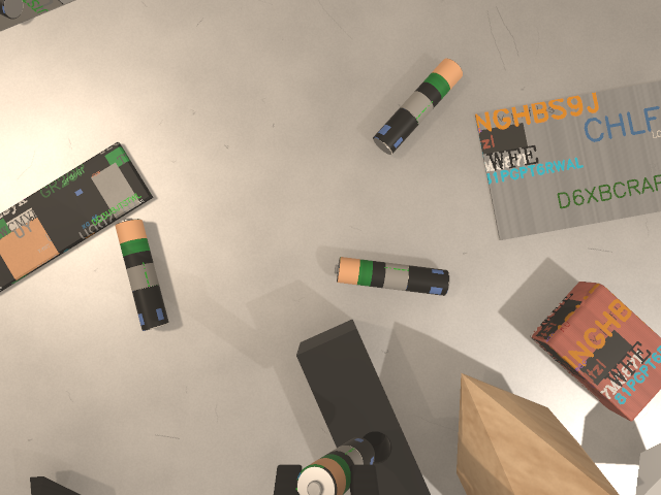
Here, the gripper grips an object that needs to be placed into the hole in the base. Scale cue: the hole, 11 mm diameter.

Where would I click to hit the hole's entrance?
(375, 447)

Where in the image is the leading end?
(359, 454)

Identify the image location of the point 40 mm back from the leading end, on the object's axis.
(320, 484)

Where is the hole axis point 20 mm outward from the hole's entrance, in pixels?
(382, 474)

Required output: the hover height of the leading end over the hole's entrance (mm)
12.1 mm

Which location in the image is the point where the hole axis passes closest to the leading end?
(379, 463)

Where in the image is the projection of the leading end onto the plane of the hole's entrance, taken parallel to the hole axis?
(357, 439)

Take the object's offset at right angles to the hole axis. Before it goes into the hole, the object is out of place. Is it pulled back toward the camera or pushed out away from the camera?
Pulled back

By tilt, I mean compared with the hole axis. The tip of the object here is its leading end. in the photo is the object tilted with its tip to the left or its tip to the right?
right

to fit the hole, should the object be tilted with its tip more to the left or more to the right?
left

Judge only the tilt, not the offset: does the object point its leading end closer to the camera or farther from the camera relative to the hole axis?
Farther

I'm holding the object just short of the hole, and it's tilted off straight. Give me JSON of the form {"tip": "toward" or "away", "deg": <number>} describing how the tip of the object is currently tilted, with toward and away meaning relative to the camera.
{"tip": "away", "deg": 16}
